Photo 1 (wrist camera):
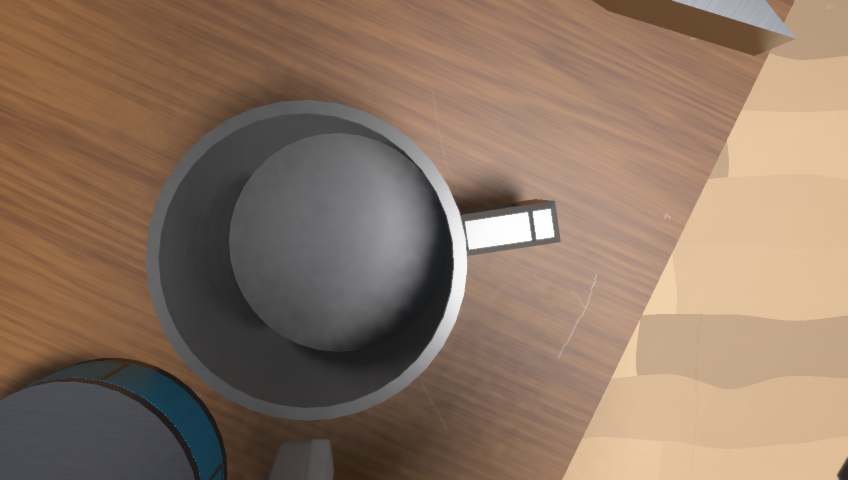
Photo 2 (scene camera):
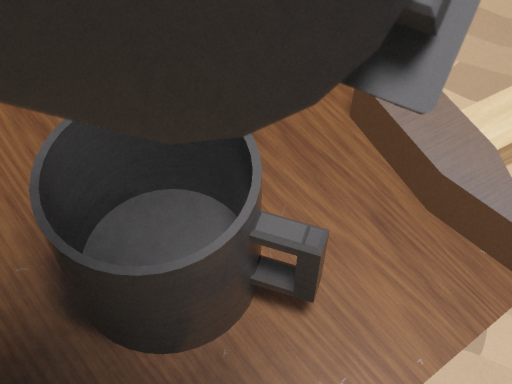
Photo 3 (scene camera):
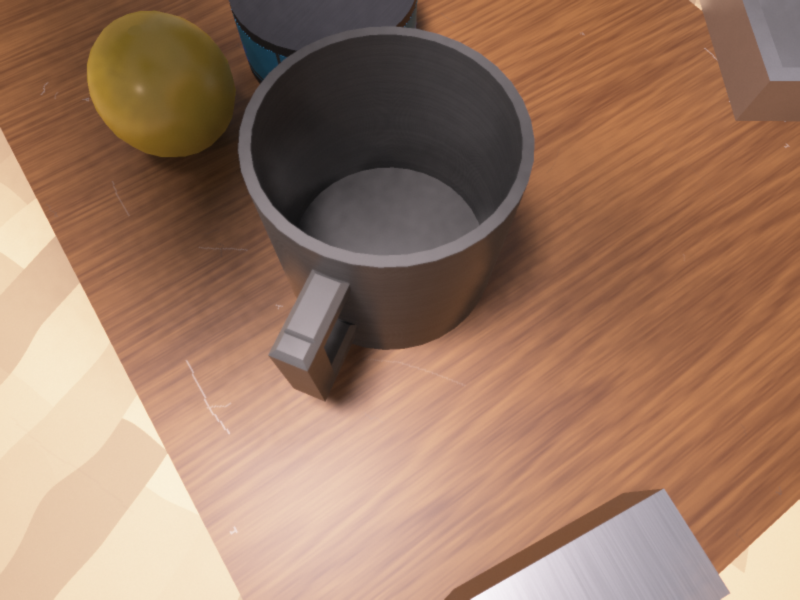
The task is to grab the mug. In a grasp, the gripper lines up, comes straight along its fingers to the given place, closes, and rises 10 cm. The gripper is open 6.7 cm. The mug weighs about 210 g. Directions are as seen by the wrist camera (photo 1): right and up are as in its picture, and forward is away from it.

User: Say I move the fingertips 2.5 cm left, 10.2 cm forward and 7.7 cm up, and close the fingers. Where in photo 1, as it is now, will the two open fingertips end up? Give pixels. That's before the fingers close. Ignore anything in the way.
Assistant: (284, 56) and (534, 57)

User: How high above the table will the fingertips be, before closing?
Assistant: 7.3 cm

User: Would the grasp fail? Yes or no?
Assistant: Yes

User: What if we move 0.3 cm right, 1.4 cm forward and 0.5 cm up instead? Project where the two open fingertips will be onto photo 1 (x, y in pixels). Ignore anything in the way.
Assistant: (363, 390) and (810, 393)

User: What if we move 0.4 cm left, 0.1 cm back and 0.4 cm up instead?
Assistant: (299, 424) and (814, 428)

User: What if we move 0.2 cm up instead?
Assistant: (332, 436) and (843, 440)

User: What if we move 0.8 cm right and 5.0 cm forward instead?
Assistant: (405, 381) and (743, 383)
